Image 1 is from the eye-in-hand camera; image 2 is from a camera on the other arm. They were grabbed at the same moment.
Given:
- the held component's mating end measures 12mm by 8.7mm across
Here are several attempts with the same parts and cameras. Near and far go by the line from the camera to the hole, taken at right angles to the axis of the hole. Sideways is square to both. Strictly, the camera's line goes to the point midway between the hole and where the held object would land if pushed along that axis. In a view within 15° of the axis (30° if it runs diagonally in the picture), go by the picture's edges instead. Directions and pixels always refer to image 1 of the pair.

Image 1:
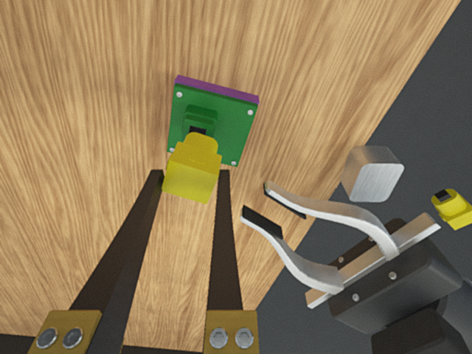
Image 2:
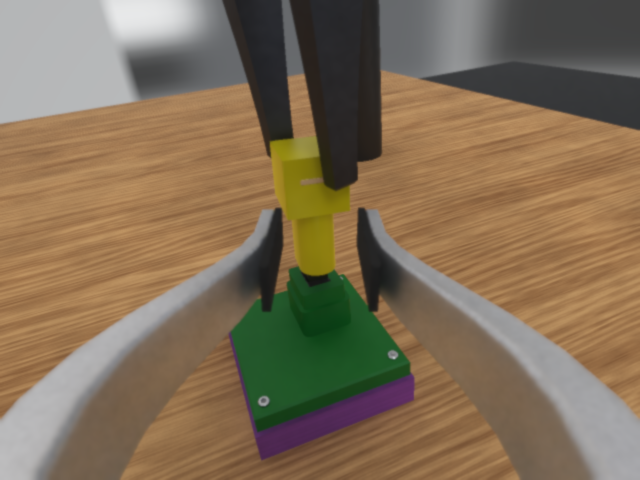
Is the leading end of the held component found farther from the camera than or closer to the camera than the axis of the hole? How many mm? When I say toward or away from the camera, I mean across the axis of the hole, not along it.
Farther, 1 mm
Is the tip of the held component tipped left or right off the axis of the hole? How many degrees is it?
Right, 2°
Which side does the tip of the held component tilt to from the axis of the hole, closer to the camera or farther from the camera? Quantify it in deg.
Farther, 3°
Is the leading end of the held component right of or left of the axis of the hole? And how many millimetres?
Right, 6 mm
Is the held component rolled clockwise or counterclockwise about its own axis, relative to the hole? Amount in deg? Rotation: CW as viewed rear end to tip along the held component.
Clockwise, 5°

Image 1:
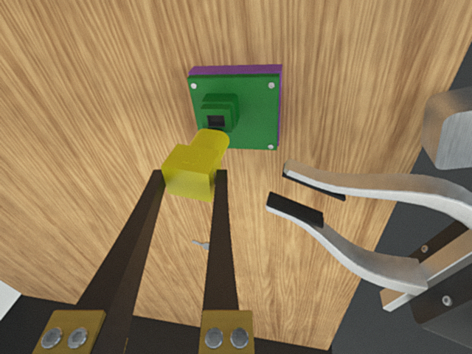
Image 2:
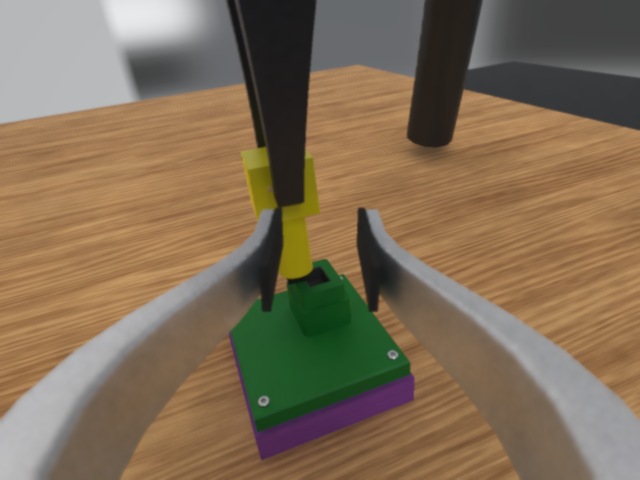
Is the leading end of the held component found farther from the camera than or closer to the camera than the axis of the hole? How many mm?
Farther, 9 mm
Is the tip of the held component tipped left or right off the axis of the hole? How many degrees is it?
Right, 4°
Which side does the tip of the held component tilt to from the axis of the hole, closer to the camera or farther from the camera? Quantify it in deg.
Closer, 2°
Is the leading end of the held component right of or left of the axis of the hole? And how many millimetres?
Right, 4 mm
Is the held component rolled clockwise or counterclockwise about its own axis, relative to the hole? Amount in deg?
Clockwise, 5°

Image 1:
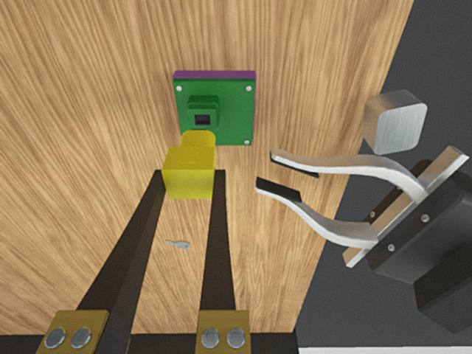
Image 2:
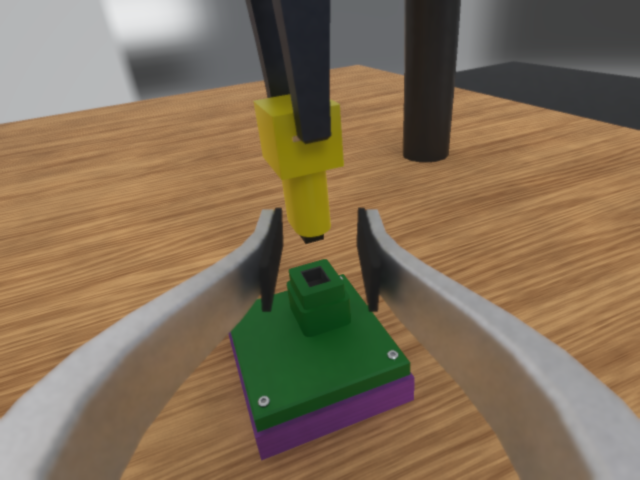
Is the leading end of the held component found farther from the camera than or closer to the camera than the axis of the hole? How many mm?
0 mm
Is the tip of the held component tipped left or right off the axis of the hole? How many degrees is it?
0°
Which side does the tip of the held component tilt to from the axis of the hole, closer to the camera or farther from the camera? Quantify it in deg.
0°
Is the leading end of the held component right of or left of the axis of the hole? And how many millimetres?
0 mm
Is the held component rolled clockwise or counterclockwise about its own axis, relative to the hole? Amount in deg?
0°

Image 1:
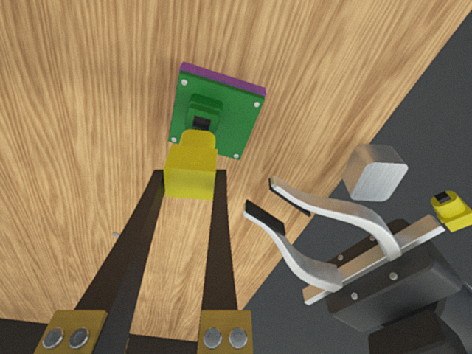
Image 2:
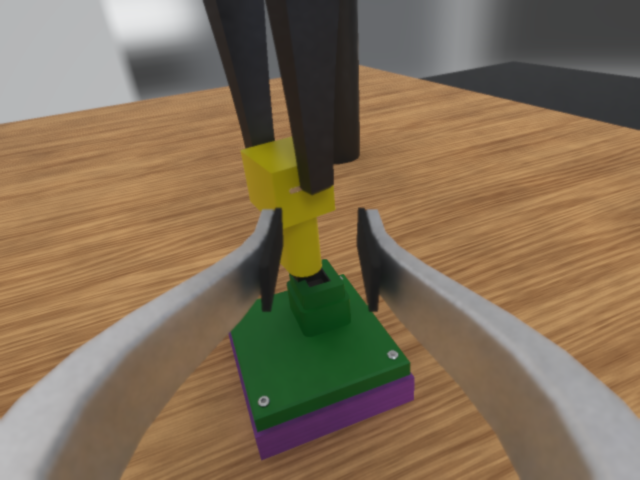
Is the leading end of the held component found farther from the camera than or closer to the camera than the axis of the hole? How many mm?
Farther, 7 mm
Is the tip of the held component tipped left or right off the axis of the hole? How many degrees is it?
Left, 2°
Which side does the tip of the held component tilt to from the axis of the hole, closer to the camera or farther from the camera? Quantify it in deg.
0°
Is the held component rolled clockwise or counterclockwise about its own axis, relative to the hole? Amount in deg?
Counterclockwise, 10°

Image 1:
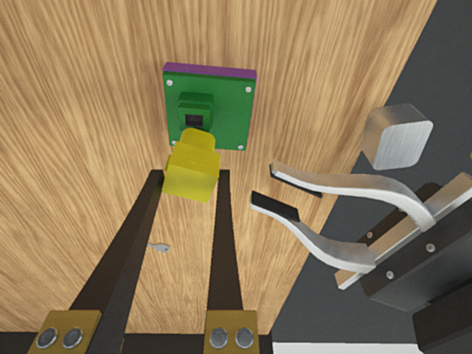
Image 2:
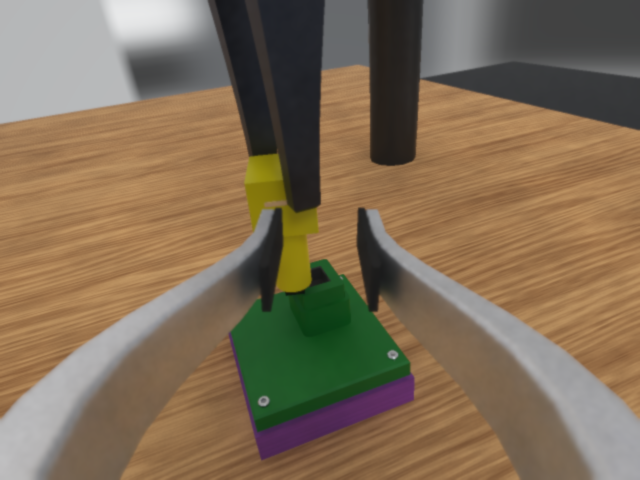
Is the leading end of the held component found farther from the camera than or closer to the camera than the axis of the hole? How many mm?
Farther, 10 mm
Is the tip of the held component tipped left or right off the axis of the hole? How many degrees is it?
Right, 1°
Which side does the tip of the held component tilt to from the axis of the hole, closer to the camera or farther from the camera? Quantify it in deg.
Farther, 1°
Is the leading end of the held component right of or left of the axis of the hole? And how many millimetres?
Right, 6 mm
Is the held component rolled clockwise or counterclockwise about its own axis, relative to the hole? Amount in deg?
Clockwise, 15°
